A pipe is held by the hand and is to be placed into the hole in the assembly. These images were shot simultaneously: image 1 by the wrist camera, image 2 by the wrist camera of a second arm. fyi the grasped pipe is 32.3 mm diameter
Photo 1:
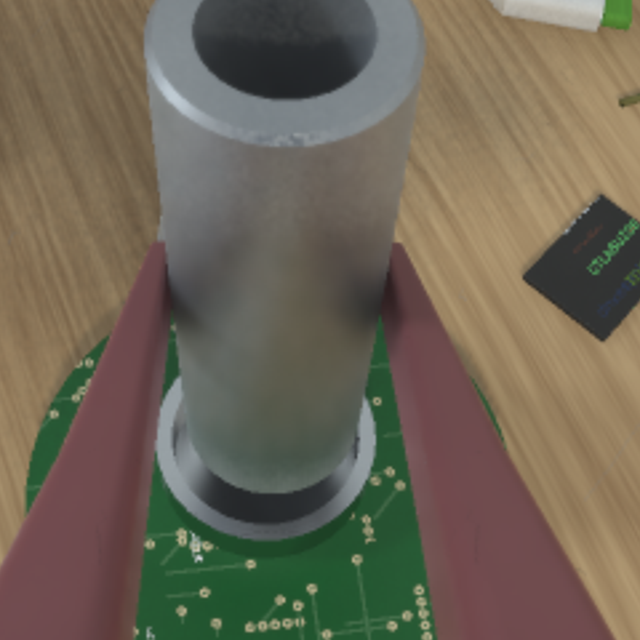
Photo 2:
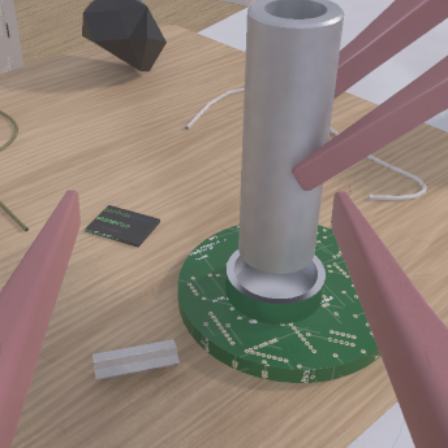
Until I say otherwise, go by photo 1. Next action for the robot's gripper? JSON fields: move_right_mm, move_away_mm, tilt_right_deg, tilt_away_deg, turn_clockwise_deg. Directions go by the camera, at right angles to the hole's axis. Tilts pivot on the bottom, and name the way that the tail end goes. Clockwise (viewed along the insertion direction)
{"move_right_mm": -1.1, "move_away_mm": 0.0, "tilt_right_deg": 0, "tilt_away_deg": 0, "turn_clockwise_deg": 0}
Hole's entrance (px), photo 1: [265, 435]
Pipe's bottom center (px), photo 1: [272, 412]
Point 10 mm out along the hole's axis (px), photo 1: [266, 414]
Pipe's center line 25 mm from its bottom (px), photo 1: [274, 350]
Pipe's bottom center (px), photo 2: [276, 248]
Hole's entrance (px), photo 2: [275, 270]
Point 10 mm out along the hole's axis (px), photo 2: [277, 252]
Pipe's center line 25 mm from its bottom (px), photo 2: [280, 200]
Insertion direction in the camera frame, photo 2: [0.01, 0.82, 0.57]
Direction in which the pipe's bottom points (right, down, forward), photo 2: [0.02, 0.82, 0.57]
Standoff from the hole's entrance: 11.0 mm
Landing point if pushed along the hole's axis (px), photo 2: [274, 268]
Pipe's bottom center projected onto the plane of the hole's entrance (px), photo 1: [271, 435]
